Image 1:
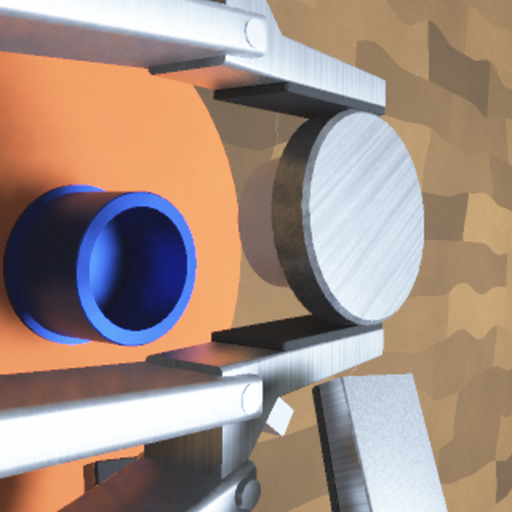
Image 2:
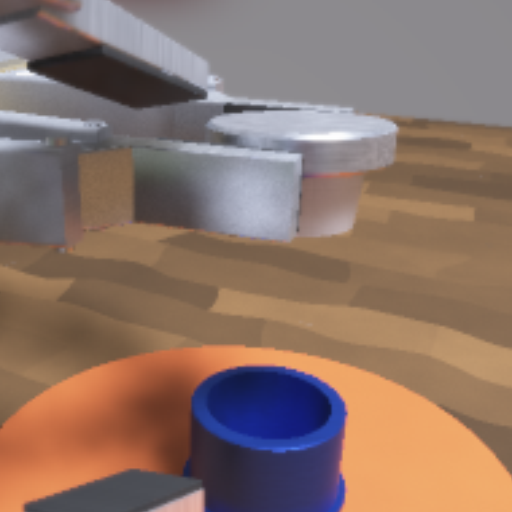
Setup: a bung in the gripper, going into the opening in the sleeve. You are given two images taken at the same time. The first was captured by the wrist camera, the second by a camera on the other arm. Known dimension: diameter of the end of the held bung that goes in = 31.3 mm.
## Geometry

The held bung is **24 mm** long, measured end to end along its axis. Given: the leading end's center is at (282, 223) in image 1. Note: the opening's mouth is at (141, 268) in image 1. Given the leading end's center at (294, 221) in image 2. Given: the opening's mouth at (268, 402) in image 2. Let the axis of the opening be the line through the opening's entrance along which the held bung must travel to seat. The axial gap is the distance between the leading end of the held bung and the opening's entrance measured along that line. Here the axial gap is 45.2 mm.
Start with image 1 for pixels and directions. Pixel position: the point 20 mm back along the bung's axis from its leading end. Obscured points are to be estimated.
(356, 217)
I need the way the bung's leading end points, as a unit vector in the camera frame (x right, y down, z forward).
[-0.81, 0.06, 0.58]
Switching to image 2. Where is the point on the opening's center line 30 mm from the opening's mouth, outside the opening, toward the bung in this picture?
(275, 296)
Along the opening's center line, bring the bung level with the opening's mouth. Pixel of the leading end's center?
(282, 380)
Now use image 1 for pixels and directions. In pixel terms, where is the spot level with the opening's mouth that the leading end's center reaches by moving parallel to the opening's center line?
(142, 220)
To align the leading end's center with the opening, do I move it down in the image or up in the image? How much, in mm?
Down, 12.2 mm
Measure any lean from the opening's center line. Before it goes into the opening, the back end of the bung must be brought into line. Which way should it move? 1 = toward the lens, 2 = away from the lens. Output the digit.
2
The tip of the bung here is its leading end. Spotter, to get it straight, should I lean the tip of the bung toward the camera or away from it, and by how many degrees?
Toward the camera, 2°
